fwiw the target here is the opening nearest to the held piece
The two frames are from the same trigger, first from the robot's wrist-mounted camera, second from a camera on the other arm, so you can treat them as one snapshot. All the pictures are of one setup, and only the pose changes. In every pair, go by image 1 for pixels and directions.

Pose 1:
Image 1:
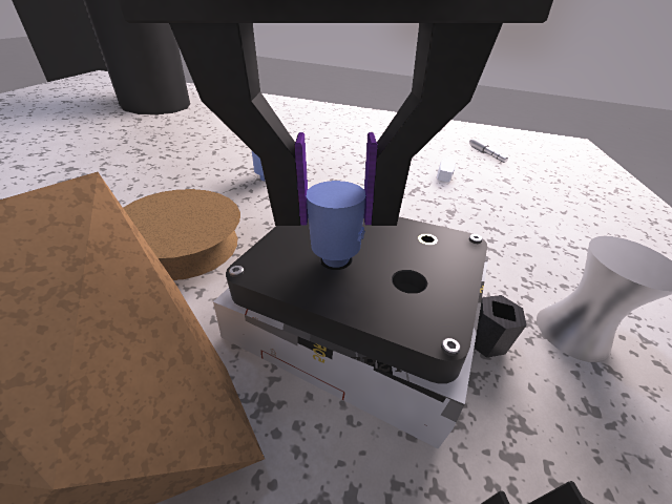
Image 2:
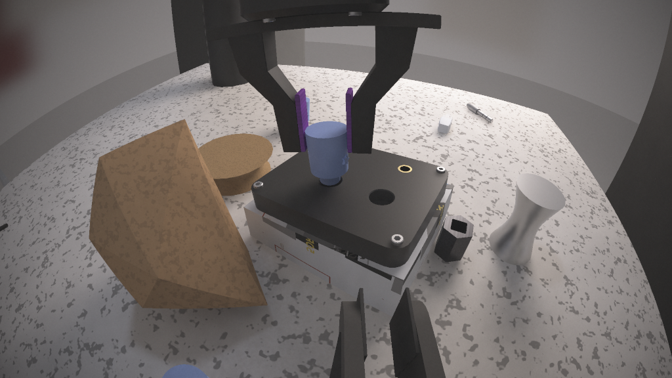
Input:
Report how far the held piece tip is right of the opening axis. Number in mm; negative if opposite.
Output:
0

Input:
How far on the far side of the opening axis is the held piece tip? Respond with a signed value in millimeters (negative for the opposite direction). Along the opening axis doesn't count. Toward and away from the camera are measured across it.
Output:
0

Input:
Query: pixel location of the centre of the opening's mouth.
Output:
[335, 259]

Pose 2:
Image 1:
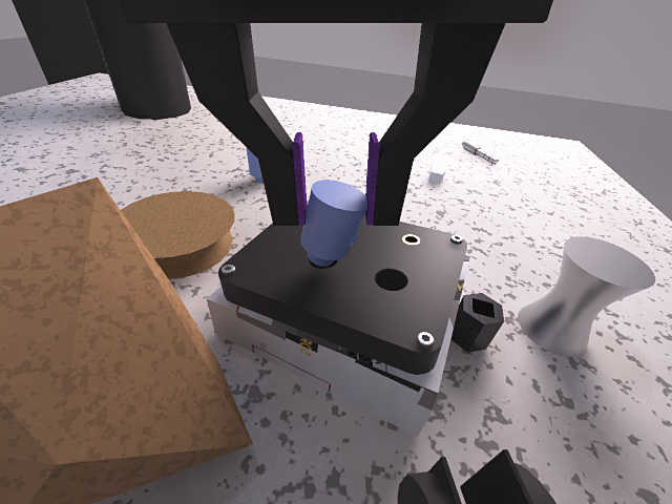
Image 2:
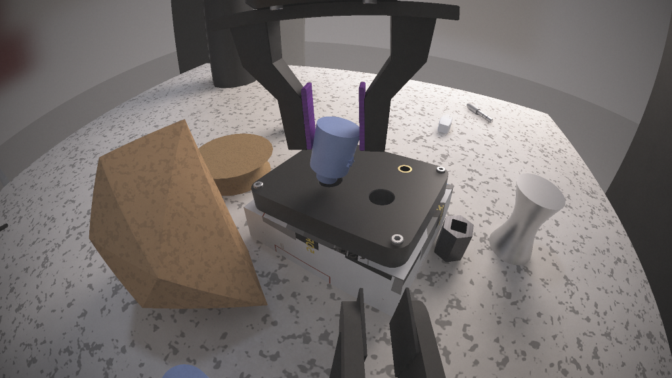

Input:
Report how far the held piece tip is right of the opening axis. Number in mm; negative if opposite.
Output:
-1

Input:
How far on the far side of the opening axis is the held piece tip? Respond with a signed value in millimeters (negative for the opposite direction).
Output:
-6

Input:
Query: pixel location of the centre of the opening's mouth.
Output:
[323, 258]

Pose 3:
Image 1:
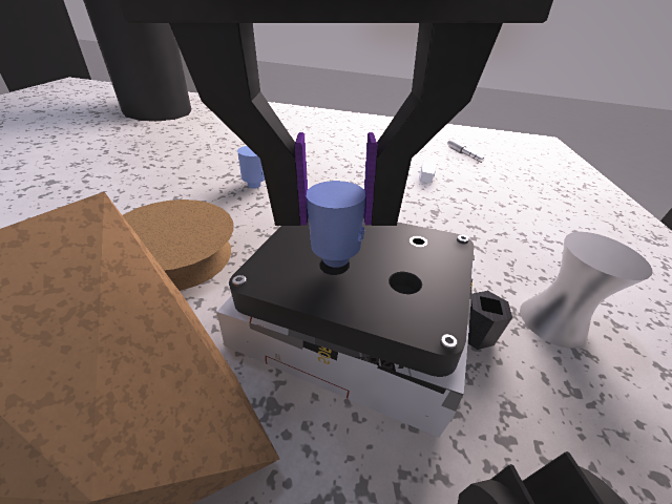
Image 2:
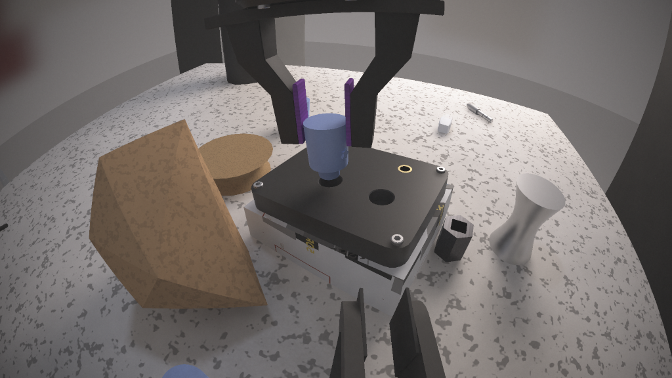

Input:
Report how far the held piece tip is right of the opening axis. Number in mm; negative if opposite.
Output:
1

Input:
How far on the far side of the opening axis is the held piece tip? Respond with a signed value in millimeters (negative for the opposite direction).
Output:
-4

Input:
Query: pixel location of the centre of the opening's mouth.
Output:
[334, 264]
